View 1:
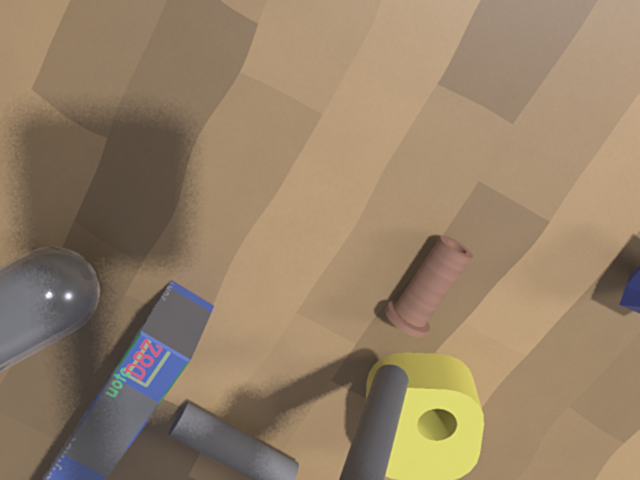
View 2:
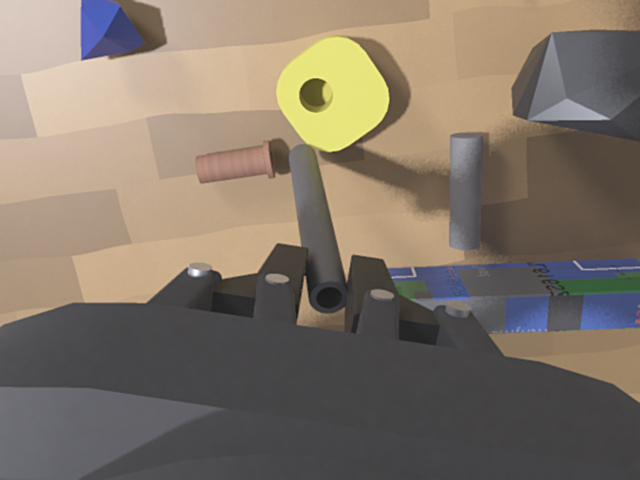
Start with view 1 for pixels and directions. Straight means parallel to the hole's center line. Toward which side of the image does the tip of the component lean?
Right

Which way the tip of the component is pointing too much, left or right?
It points too much to the right.

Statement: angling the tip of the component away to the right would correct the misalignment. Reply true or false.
false

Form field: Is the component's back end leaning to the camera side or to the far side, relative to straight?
The back end leans 3.4° to the camera side.

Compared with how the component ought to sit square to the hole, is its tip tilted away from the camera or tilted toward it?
Away from the camera

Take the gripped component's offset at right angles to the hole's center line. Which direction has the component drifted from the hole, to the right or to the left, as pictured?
It has drifted to the left.

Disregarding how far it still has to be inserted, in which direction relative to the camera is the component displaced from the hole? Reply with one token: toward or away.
toward

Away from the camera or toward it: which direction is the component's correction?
Away from the camera.

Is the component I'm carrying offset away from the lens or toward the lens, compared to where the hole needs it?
It's offset toward the lens.
